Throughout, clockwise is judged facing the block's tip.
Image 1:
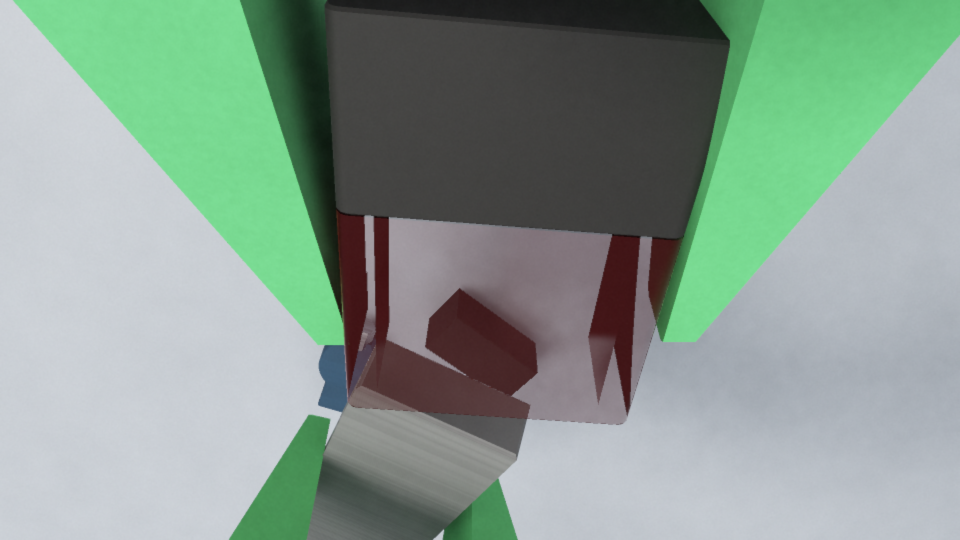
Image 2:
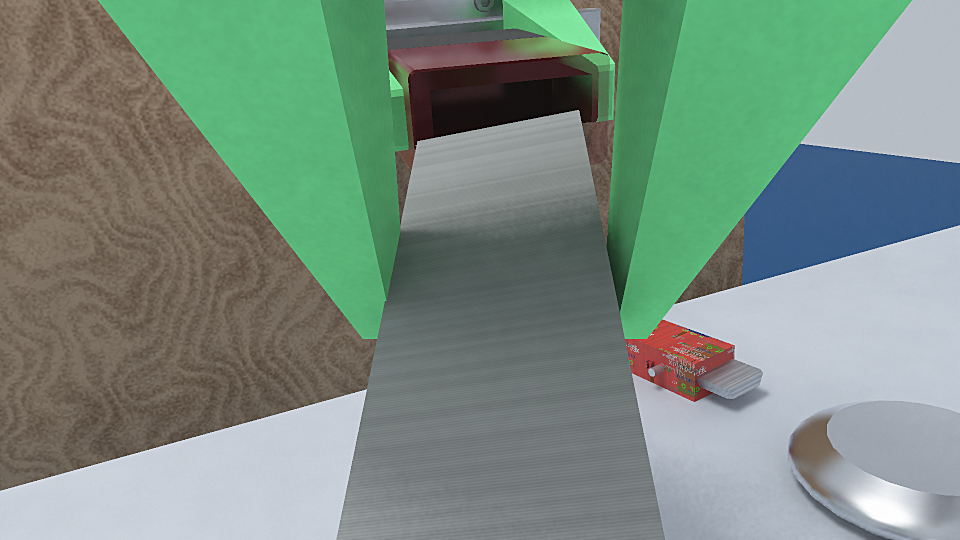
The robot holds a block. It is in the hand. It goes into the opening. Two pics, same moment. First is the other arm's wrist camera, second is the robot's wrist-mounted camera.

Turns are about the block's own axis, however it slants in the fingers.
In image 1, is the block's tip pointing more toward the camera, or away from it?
toward
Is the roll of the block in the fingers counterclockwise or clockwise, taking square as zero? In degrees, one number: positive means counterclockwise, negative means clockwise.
-11
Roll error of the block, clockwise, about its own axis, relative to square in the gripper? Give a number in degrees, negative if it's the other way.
11
